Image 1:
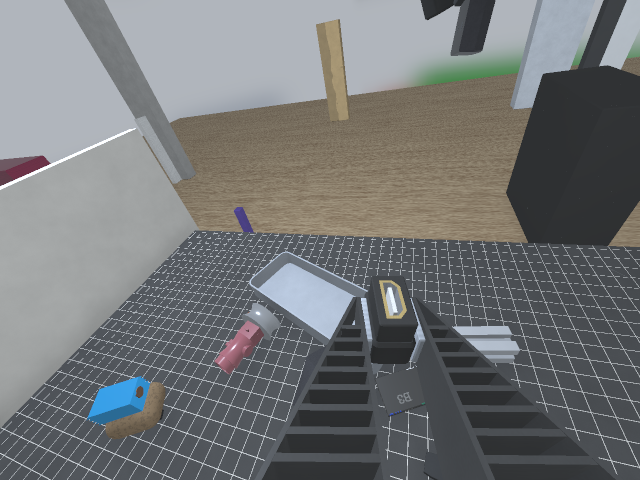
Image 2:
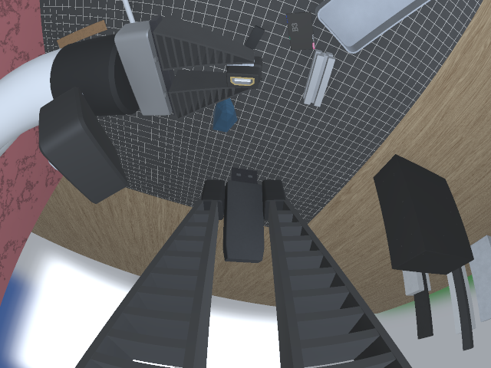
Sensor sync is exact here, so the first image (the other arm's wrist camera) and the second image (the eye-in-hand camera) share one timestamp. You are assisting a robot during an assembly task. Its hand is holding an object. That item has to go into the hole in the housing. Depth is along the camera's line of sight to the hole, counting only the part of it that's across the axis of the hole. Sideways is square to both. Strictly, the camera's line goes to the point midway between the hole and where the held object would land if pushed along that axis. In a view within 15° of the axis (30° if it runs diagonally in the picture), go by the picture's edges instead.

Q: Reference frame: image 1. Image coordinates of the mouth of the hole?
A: [392, 298]
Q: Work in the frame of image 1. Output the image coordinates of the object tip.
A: [465, 53]
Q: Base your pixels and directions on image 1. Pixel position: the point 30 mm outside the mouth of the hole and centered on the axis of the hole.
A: [409, 230]
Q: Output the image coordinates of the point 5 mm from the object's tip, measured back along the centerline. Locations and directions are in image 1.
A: [472, 23]
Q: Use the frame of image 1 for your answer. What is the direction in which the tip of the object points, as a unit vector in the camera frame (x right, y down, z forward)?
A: [0.00, 0.84, 0.54]
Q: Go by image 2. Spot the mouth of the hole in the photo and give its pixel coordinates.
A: [242, 81]
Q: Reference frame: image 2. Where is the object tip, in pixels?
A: [243, 170]
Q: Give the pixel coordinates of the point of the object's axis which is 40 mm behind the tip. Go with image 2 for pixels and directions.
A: [243, 243]
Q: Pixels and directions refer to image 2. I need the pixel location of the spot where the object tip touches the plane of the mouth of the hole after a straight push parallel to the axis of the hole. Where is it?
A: [254, 88]
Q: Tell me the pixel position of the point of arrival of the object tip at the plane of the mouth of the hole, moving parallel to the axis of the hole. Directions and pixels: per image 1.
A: [403, 280]
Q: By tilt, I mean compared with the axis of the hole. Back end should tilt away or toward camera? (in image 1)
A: toward
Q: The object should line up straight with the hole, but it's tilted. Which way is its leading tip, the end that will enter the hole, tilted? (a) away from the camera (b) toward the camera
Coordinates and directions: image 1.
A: b
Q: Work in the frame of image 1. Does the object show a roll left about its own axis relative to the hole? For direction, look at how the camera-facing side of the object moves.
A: yes
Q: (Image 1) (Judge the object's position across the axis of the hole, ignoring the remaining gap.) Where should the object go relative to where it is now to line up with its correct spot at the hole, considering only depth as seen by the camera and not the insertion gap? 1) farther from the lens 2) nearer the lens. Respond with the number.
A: 2
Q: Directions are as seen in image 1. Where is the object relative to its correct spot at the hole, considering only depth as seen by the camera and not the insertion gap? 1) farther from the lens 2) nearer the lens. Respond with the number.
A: 1
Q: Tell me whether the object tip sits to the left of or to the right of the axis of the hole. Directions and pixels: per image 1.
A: right
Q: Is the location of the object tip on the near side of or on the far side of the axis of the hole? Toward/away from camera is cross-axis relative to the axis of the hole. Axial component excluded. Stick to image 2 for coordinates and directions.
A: far side
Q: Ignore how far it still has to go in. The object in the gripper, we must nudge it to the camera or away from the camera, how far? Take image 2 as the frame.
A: To the camera, 4.7 mm.
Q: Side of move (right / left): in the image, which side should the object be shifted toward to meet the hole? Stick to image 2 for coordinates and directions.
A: Left
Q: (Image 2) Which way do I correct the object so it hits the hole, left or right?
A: left
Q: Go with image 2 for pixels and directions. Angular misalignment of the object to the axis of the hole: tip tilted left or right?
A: left
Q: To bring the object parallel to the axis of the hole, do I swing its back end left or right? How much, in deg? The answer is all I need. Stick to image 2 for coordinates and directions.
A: left, 6°
